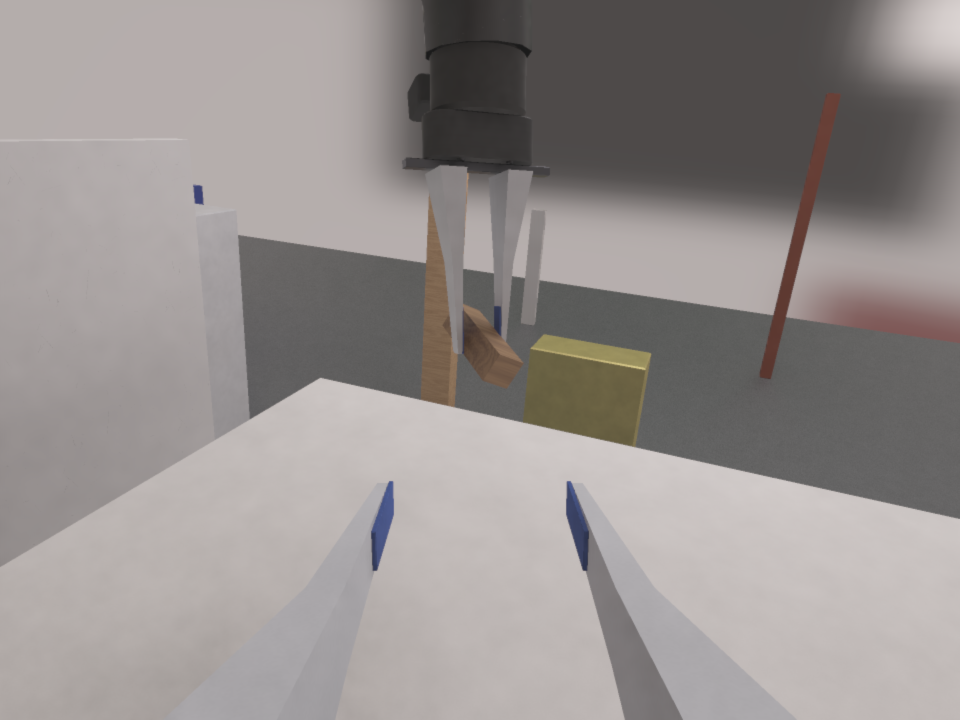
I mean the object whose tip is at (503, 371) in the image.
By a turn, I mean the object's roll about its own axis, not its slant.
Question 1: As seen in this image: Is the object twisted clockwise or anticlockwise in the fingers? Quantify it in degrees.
25° clockwise
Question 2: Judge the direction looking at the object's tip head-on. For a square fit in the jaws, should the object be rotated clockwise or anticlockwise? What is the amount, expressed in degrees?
25° anticlockwise
